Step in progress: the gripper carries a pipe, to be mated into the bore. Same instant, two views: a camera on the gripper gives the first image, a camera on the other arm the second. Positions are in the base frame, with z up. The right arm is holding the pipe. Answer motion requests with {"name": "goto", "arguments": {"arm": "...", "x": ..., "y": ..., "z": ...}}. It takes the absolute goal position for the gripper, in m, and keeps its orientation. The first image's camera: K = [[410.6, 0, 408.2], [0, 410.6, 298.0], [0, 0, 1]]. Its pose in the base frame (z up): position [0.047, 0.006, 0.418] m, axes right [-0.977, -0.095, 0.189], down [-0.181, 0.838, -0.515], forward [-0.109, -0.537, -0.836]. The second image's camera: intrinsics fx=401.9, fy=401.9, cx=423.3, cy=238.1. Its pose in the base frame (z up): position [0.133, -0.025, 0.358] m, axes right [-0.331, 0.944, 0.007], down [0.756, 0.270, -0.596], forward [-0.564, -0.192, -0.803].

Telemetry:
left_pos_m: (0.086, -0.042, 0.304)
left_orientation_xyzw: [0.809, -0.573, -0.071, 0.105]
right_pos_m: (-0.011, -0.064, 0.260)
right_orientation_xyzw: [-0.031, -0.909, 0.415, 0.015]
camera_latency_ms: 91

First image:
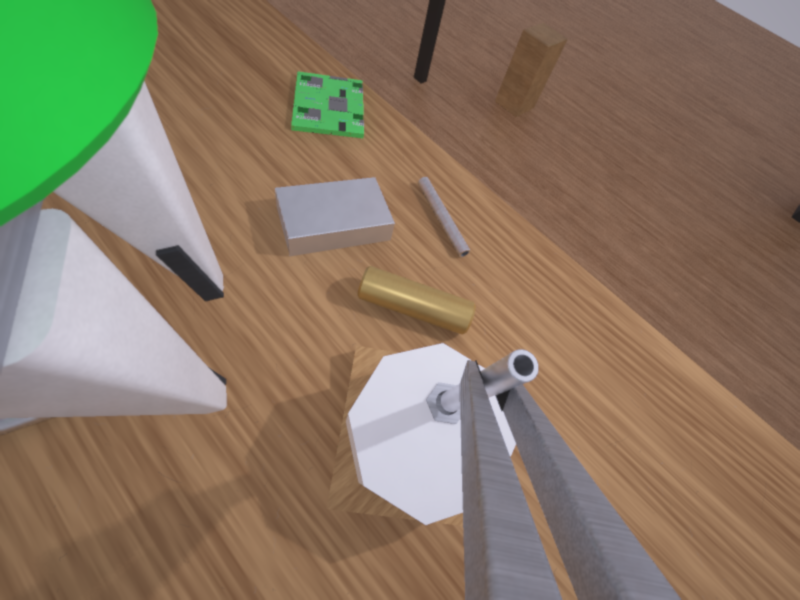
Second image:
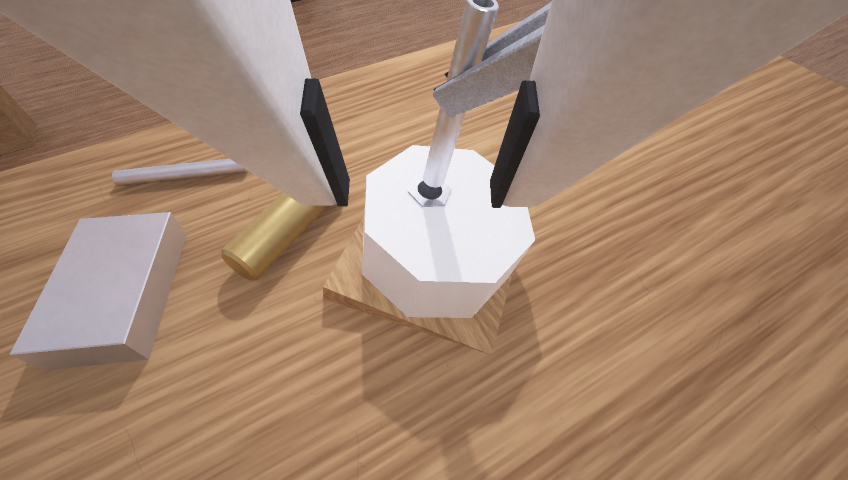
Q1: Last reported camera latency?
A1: 91 ms

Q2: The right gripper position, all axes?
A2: (-0.011, -0.064, 0.260)

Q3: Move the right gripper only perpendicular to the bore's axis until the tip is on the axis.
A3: {"name": "goto", "arguments": {"arm": "right", "x": -0.012, "y": -0.065, "z": 0.260}}
